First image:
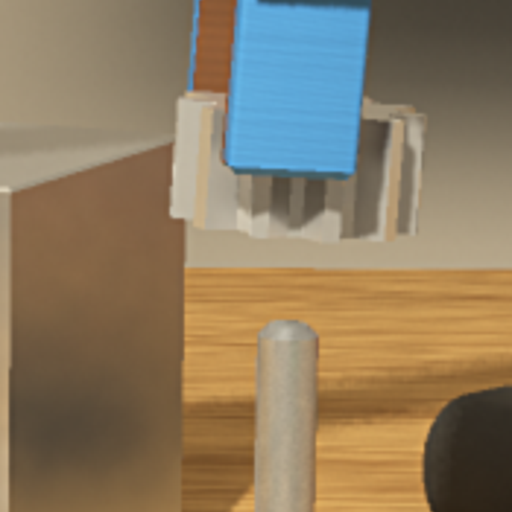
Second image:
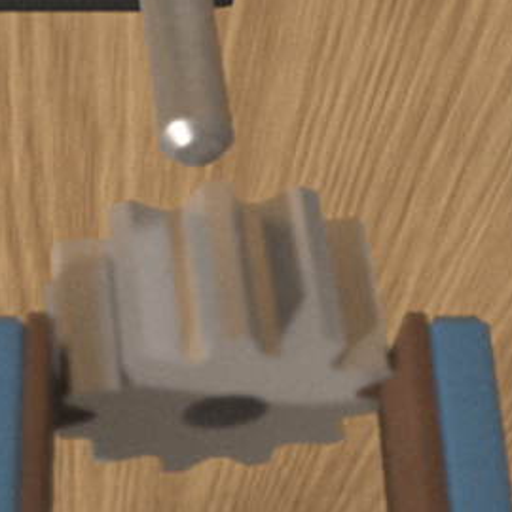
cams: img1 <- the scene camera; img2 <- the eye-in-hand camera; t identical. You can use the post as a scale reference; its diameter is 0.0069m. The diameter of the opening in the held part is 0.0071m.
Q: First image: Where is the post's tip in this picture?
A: (288, 323)
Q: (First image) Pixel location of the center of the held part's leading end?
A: (292, 222)
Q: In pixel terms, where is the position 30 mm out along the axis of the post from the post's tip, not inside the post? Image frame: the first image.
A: (293, 59)
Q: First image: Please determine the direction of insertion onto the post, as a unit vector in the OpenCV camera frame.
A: [0.00, 0.99, 0.13]
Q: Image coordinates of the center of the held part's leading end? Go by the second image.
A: (205, 266)
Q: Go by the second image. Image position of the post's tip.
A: (198, 153)
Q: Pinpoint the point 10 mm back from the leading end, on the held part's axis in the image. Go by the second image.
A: (219, 374)
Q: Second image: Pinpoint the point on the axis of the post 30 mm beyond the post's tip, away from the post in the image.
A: (242, 464)
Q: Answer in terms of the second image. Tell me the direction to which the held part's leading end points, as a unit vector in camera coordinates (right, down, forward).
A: [-0.09, -0.89, 0.45]
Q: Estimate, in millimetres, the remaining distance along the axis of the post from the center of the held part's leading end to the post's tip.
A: 11.7 mm
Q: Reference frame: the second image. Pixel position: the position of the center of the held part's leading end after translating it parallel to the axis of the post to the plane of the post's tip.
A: (189, 155)
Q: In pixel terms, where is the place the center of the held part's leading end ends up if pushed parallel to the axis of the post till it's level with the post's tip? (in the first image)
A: (291, 324)
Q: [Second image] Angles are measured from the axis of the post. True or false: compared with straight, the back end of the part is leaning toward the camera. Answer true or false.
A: false
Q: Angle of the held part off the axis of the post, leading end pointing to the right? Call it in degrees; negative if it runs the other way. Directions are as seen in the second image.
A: 0
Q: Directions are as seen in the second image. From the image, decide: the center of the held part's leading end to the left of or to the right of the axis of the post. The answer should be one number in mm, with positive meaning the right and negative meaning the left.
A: -0.8
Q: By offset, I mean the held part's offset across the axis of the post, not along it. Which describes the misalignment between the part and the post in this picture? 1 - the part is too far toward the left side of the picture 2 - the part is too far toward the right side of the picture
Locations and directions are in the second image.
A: 1
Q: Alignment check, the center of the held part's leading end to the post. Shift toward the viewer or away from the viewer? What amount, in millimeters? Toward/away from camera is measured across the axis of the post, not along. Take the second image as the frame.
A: toward, 0.1 mm
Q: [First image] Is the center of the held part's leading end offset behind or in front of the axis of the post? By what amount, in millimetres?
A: in front, 0.7 mm
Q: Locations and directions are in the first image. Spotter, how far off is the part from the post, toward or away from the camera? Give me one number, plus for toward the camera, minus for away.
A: +0.7 mm
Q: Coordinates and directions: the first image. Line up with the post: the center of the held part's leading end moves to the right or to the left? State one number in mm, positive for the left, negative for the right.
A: 0.3
